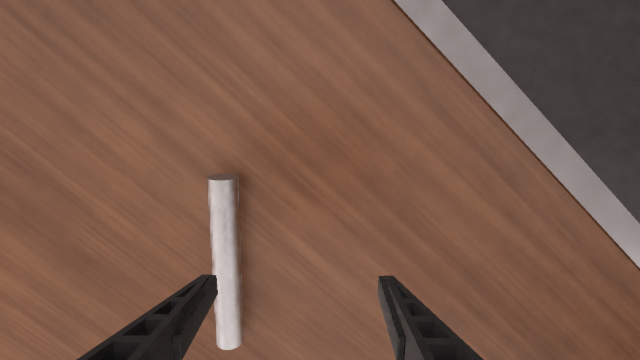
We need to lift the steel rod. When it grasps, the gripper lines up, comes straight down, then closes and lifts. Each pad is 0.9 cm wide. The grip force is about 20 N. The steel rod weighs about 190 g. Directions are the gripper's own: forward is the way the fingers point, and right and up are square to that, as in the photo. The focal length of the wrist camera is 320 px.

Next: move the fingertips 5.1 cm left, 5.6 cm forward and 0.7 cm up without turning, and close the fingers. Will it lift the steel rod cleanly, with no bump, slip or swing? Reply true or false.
true

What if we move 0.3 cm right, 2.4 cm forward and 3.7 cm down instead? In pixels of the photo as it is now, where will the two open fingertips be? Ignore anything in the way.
(242, 323) and (371, 323)

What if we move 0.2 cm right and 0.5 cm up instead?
(222, 274) and (383, 275)
